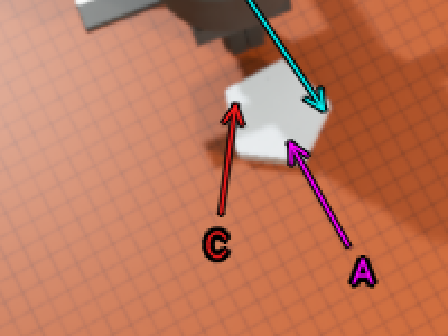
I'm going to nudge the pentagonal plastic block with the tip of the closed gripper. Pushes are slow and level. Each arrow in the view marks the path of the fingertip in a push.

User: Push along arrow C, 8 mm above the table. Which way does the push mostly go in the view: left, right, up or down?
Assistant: up

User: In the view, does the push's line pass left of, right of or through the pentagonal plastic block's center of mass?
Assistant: Left of it

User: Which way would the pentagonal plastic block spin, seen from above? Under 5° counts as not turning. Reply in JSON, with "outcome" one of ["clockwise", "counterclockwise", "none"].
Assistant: {"outcome": "clockwise"}
